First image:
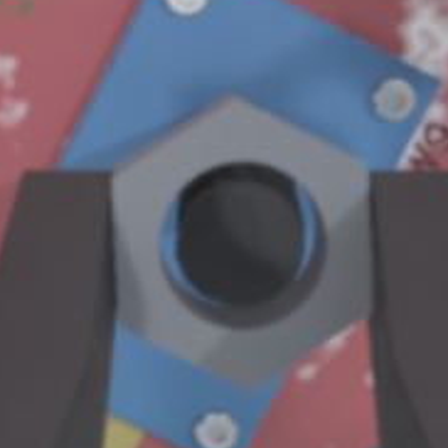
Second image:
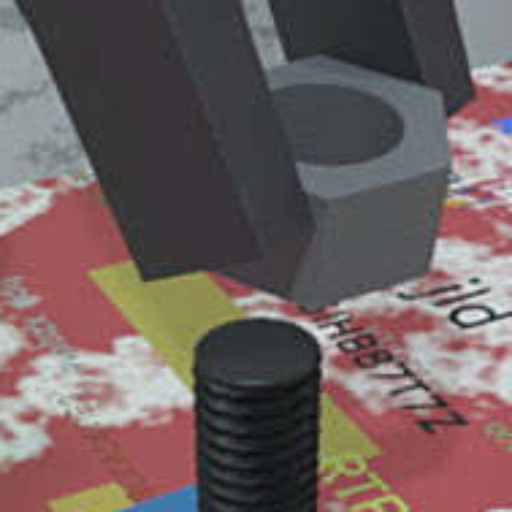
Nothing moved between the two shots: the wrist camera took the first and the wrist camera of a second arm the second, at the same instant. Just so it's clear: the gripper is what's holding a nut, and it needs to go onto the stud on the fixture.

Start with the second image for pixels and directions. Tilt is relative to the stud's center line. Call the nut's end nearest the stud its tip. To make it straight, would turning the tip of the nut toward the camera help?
Yes
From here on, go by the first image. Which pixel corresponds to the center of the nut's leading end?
[236, 228]
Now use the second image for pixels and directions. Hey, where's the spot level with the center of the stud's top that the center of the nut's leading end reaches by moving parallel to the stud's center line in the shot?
[305, 358]
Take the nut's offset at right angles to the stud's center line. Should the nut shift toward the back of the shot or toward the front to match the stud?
Toward the back
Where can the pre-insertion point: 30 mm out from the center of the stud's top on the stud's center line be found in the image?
[256, 106]
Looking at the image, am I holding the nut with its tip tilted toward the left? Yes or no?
Yes
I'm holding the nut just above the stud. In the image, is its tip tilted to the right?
No
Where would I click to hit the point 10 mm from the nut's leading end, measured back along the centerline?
[319, 153]
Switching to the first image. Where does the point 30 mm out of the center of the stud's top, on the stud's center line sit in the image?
[246, 326]
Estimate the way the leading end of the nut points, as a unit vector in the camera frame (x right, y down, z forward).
[-0.05, 0.01, 1.00]
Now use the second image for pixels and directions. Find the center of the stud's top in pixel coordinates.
[256, 347]
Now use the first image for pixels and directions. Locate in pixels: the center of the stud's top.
[240, 245]
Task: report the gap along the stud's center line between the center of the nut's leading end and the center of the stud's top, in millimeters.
16.1 mm
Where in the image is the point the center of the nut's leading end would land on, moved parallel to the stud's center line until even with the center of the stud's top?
[234, 193]
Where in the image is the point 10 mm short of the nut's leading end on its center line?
[241, 240]
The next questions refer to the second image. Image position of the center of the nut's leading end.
[308, 234]
